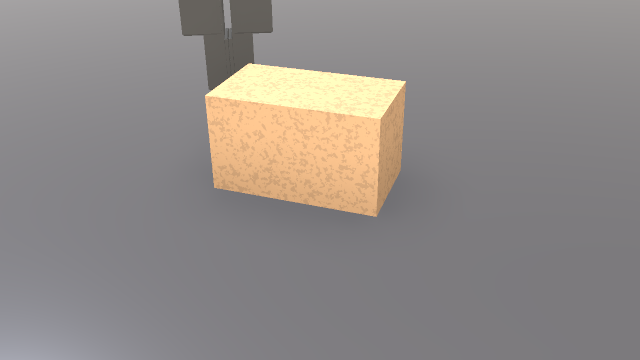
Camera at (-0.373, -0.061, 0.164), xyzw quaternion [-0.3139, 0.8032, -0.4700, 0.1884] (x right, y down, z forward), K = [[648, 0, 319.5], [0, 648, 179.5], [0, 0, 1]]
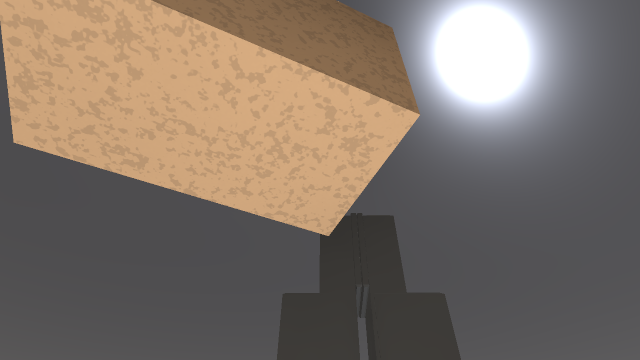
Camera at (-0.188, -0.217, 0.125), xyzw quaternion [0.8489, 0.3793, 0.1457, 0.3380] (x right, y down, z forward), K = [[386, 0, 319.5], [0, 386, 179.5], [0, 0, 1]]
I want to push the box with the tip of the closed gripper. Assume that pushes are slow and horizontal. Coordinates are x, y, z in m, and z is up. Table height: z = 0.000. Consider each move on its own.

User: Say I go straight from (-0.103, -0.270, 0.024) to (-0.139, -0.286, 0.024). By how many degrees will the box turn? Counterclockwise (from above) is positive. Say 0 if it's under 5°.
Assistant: -22

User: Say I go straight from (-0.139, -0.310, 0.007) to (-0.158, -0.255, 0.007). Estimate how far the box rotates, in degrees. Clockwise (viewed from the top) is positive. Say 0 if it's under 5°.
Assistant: -26

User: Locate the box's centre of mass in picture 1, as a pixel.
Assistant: (308, 135)

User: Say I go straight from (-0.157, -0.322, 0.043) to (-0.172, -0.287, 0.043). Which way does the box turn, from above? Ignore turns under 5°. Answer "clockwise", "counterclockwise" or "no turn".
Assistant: clockwise

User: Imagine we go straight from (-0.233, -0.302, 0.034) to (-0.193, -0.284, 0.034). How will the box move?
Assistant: It slides along with almost no turn.

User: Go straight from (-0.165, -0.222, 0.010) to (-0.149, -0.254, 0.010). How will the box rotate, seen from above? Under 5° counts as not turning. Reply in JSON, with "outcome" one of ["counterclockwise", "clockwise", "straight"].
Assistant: {"outcome": "clockwise"}

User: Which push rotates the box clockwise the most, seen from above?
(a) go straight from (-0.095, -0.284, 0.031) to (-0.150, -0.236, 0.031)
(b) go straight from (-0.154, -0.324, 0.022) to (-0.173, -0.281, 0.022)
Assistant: (b)

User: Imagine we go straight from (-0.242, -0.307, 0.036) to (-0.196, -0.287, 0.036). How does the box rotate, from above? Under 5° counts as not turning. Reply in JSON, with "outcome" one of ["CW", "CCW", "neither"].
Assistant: {"outcome": "neither"}
